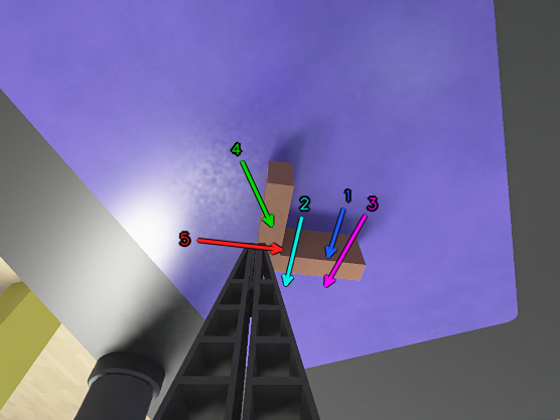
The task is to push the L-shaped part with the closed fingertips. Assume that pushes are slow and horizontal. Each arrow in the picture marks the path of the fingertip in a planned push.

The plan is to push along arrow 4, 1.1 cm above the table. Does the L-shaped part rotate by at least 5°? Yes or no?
No
